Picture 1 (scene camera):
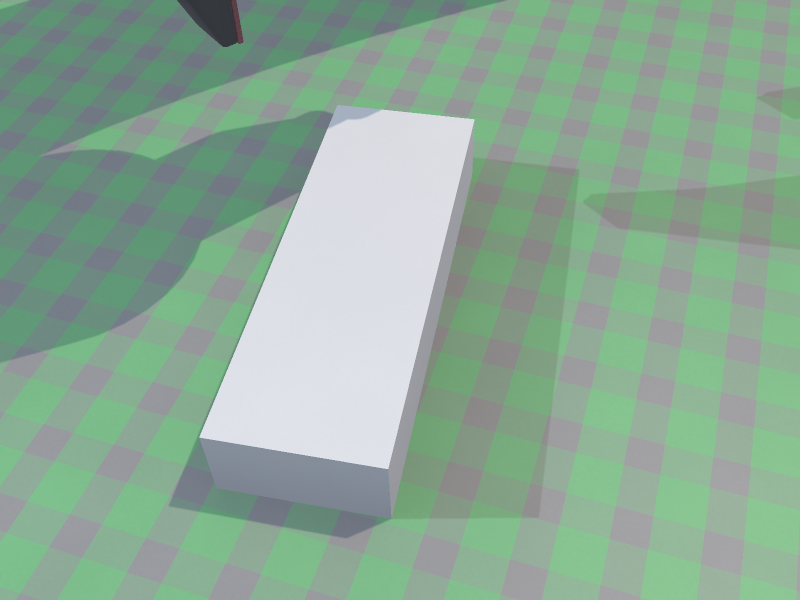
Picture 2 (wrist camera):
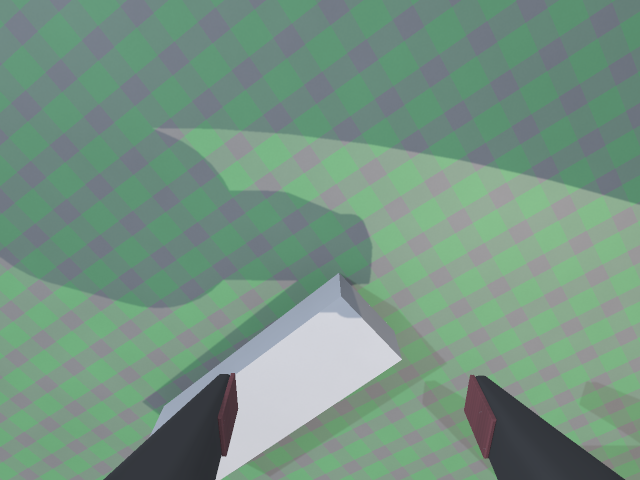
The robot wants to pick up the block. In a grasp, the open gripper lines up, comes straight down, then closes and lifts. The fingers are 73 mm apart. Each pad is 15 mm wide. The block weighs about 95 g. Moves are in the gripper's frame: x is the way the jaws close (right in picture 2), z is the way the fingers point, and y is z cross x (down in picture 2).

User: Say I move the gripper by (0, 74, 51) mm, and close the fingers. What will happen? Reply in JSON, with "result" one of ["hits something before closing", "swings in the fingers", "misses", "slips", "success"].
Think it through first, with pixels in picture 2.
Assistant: Open fingertips: (266, 435) and (412, 436)
Their height above the table: 13 mm
Way in: a finger hits the block at (262, 437).
Answer: {"result": "hits something before closing"}

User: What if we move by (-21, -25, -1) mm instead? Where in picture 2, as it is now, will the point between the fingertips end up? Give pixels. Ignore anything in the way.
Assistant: (282, 326)

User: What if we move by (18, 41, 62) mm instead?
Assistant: (377, 368)

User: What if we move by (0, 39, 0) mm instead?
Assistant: (347, 479)

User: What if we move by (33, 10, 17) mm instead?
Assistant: (437, 380)

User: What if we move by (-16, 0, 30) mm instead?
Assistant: (305, 335)

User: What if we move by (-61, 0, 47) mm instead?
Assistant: (200, 311)

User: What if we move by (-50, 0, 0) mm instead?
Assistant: (194, 390)
